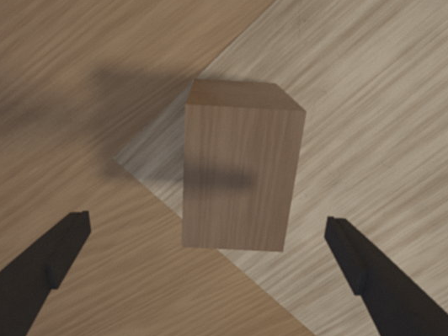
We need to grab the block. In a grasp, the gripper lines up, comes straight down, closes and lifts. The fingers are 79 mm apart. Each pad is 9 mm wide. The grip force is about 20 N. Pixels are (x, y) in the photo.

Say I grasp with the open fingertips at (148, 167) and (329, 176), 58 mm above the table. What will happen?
It's held firmly, and lifts cleanly.
